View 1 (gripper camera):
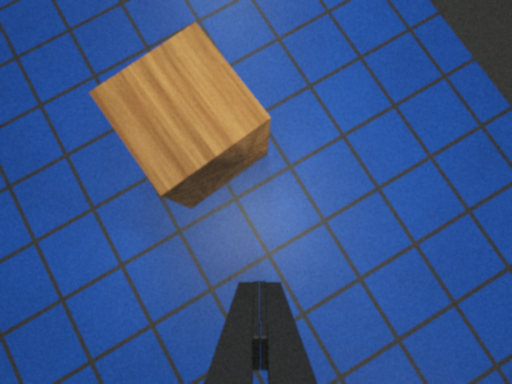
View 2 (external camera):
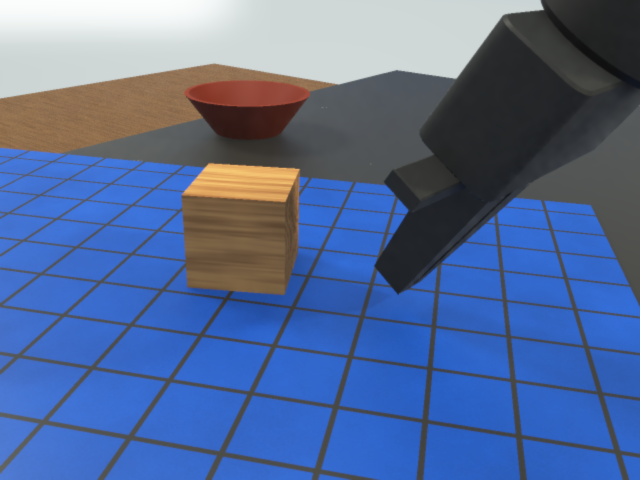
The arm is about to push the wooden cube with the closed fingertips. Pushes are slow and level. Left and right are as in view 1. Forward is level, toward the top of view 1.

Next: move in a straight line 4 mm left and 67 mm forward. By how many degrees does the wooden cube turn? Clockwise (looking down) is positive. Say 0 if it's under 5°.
-32
